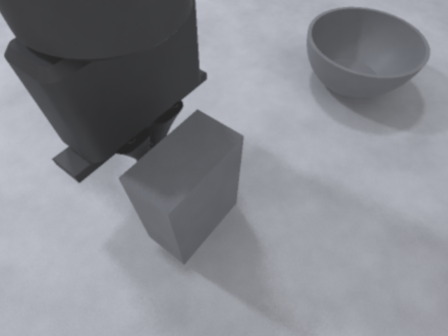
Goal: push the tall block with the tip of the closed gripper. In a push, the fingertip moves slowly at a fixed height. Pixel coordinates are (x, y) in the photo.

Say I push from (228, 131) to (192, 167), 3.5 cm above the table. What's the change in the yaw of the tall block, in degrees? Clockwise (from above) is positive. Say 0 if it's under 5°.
-19
